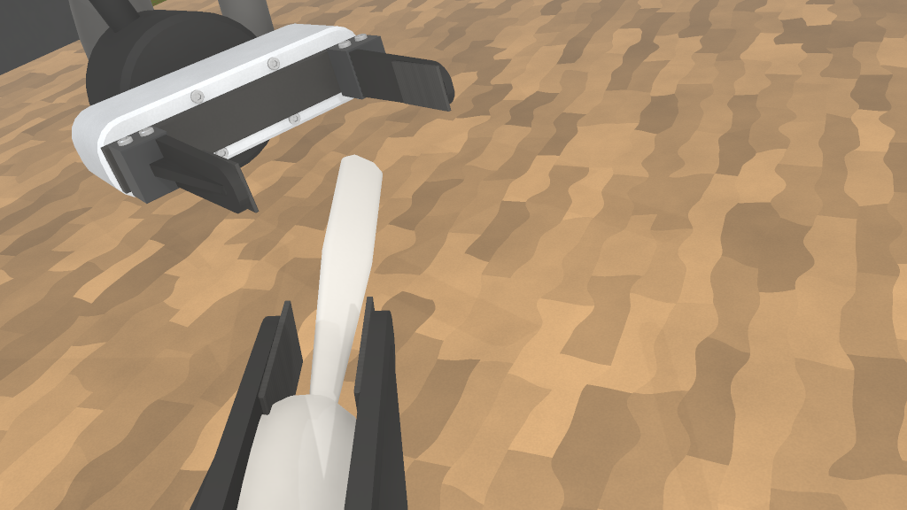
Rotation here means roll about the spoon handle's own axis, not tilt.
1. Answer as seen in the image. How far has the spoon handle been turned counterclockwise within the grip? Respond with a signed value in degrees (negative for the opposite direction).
-30

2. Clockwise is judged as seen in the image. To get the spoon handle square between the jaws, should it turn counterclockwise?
Yes

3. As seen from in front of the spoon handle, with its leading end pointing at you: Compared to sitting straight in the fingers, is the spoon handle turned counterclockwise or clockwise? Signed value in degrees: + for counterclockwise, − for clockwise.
30
